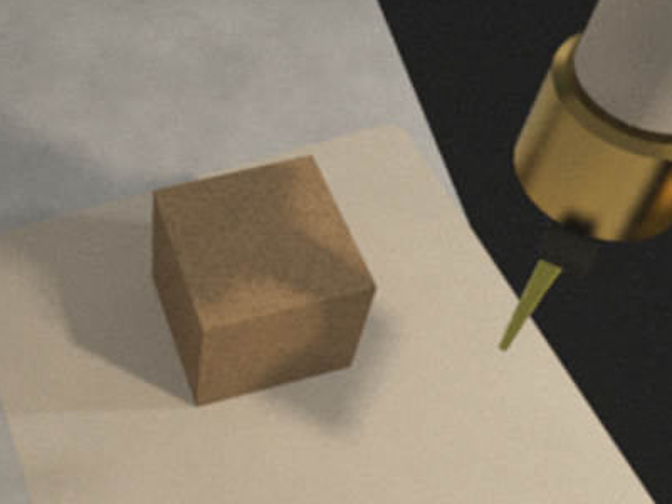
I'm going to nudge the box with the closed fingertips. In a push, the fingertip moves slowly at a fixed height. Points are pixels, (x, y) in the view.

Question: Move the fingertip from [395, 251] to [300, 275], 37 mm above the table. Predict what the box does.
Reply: It slides along with almost no turn.
